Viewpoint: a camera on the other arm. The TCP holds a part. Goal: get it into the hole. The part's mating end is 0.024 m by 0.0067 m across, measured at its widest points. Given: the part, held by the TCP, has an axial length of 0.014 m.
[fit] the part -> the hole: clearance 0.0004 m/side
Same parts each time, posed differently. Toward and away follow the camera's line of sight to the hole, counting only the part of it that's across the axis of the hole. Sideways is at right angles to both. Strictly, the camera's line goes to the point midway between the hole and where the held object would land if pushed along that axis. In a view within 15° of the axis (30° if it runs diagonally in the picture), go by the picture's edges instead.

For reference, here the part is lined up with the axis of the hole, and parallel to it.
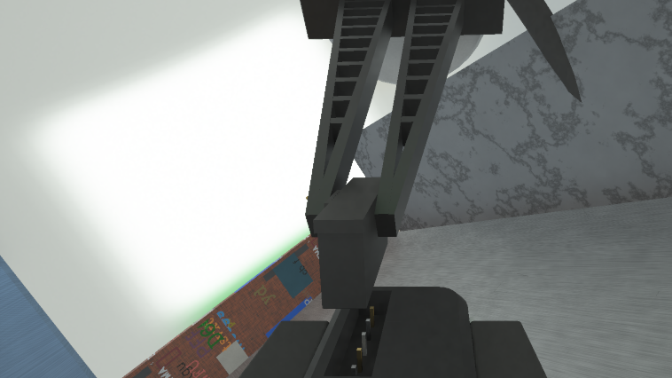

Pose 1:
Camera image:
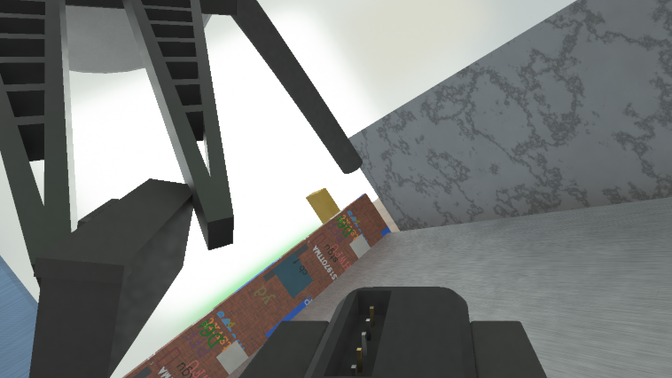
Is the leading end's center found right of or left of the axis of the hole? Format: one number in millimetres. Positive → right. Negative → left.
-33.3
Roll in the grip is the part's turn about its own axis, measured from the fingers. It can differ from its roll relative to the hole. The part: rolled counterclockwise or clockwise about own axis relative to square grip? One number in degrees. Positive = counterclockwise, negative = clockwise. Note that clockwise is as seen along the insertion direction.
-26

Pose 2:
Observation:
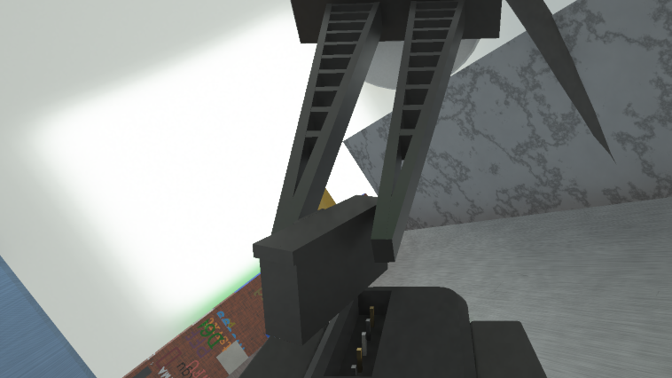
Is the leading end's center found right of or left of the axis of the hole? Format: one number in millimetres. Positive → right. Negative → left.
-4.5
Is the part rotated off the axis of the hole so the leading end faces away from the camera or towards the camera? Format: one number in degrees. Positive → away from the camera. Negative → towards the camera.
0
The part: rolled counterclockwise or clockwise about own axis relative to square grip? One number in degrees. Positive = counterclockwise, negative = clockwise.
-22

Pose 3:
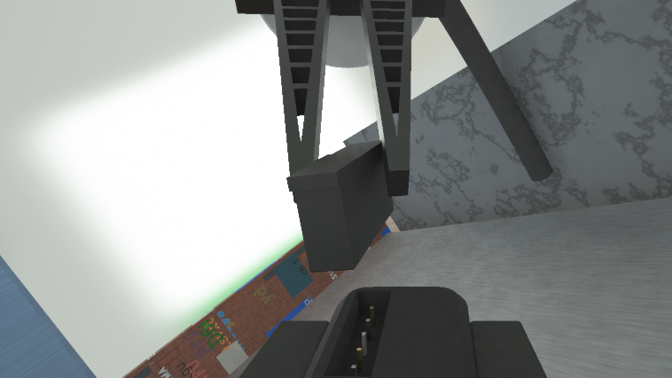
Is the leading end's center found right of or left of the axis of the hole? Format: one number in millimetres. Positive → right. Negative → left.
+0.1
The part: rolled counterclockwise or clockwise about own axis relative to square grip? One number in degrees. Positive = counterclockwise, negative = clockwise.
-20

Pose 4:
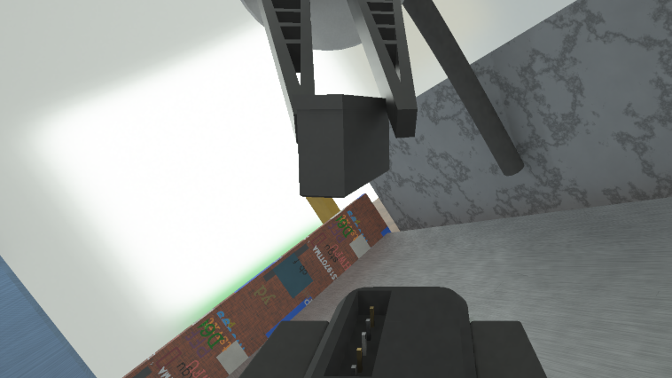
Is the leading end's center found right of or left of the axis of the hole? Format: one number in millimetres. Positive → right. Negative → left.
-0.7
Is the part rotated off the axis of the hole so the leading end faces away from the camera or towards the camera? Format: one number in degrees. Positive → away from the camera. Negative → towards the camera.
-3
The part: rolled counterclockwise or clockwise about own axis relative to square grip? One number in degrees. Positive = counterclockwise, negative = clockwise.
-25

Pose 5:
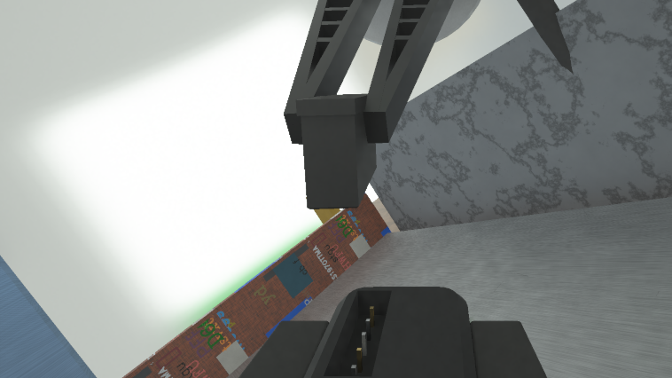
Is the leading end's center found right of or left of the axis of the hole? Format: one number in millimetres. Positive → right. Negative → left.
-1.3
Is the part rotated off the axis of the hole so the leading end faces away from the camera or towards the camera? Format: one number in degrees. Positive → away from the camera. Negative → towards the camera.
0
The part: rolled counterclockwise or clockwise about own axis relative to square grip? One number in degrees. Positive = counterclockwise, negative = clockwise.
+4

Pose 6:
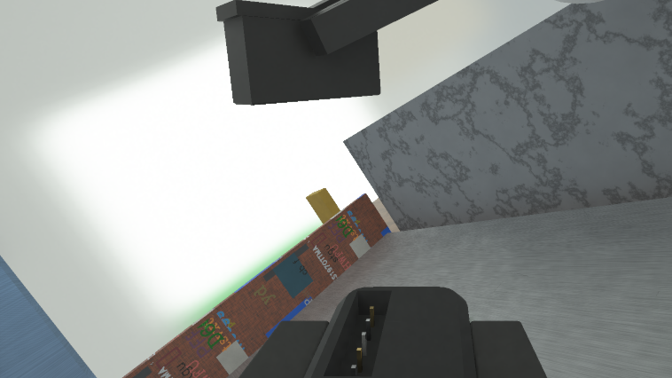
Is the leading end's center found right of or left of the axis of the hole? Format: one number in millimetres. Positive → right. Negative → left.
-6.3
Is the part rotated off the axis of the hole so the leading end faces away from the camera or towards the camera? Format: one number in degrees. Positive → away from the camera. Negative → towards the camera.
+1
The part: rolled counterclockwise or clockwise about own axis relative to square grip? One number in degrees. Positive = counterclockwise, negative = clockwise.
0
